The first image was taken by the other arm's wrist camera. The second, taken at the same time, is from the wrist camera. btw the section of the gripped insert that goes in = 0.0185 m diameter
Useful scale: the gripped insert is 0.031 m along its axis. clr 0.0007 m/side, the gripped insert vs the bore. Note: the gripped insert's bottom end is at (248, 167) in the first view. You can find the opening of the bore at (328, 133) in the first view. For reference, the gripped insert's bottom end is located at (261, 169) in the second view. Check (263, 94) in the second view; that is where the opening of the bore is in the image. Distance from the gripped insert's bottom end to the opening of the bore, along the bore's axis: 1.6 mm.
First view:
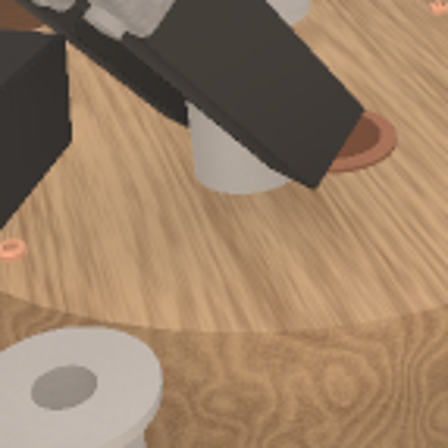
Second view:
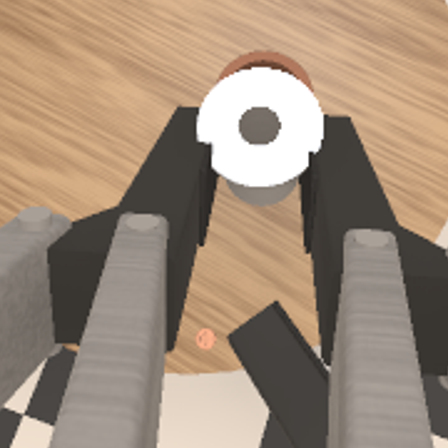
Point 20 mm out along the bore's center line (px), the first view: (327, 35)
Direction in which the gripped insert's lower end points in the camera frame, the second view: [0.07, 0.31, 0.95]
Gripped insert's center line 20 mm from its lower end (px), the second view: (260, 143)
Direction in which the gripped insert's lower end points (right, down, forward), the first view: [0.04, 0.90, 0.44]
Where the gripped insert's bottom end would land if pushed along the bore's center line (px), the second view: (261, 171)
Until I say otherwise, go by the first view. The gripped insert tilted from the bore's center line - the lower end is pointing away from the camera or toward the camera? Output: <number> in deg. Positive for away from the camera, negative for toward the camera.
-0.9
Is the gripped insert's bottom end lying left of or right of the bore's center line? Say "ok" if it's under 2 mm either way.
Left
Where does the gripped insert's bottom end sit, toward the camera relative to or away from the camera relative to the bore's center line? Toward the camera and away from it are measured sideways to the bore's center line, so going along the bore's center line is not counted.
Toward
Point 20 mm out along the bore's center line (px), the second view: (265, 59)
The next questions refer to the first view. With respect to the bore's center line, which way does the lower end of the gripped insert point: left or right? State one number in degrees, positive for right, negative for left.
2.0
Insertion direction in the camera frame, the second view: [0.04, 0.32, 0.95]
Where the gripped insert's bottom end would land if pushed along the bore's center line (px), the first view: (248, 175)
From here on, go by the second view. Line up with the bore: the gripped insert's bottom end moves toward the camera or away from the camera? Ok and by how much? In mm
21 mm away
